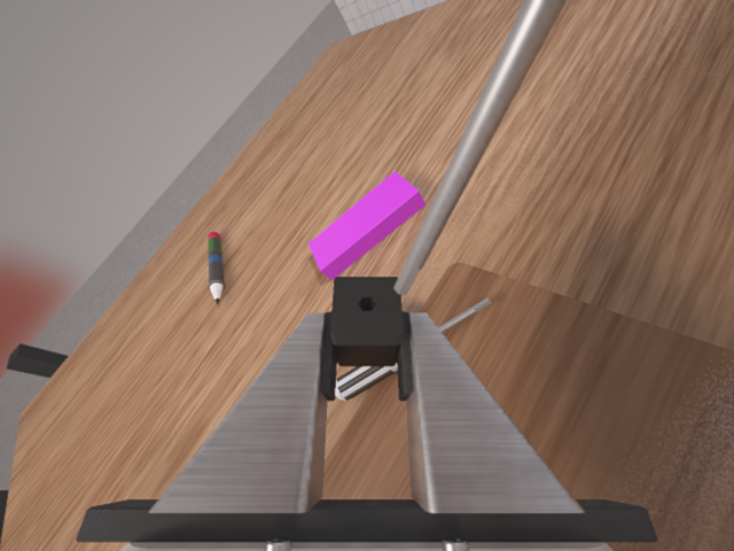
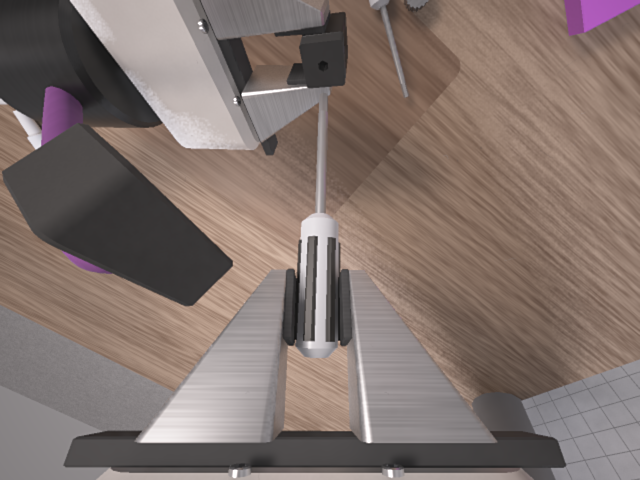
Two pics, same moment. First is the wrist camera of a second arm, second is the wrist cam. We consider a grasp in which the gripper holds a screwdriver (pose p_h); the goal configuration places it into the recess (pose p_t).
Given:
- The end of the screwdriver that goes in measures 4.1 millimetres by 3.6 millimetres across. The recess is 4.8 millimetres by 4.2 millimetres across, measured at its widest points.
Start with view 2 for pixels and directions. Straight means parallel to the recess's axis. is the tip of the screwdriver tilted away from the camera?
no
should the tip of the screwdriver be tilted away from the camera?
yes
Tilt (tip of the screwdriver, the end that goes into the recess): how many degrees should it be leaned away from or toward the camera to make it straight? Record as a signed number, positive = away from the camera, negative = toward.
10°
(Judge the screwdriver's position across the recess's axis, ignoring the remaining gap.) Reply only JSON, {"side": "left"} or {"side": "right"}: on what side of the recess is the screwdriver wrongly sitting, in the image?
{"side": "right"}
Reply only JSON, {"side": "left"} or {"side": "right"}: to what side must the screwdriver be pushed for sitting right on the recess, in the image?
{"side": "left"}
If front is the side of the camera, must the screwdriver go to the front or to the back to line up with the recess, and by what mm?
To the front, 8.2 mm.
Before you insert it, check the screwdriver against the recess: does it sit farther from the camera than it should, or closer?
Farther
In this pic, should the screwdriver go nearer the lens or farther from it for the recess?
Nearer
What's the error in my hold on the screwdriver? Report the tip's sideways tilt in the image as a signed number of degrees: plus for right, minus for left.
-6°
